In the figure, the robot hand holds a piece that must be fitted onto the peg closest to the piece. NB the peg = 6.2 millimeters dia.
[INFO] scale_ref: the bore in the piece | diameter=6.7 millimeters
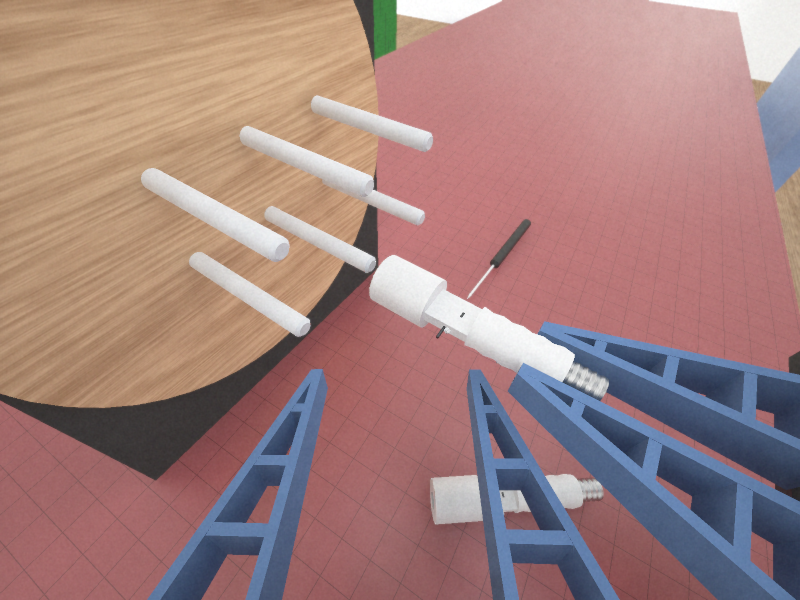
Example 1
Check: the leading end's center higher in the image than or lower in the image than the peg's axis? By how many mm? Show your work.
Leading end at [383, 277], peg at [372, 266]
Gap along the axis ≈ 6.3 mm
Pushed straight on, it lands at [369, 270]
Its miss has a component of 5.1 px toward the bottom of the picture
Scale that way ≈ 2.85 px/mm
Offset = 5.1 / 2.85 = 1.8 mm
Answer: 1.8 mm lower

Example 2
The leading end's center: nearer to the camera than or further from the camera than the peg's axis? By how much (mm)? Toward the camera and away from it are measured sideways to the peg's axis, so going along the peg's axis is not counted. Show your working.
Leading end at [383, 277], peg at [372, 266]
Gap along the axis ≈ 6.3 mm
Pushed straight on, it lands at [369, 270]
Its miss has a component of 0.9 px nearer to the camera
Scale that way ≈ 1.28 px/mm
Offset = 0.9 / 1.28 = 0.7 mm
Answer: 0.7 mm nearer

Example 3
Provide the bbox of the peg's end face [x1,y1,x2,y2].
[368, 260, 375, 271]

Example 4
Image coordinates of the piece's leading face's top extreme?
[395, 255]

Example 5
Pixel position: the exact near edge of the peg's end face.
[369, 264]

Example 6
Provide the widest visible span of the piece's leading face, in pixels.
50

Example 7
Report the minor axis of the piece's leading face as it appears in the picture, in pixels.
20

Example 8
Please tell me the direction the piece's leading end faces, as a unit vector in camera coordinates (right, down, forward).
[-0.83, -0.45, 0.33]

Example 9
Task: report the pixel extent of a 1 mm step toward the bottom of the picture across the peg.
2.8

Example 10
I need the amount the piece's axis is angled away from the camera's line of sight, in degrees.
67

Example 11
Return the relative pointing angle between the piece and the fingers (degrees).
1

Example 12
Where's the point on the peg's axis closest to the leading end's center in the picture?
[387, 273]
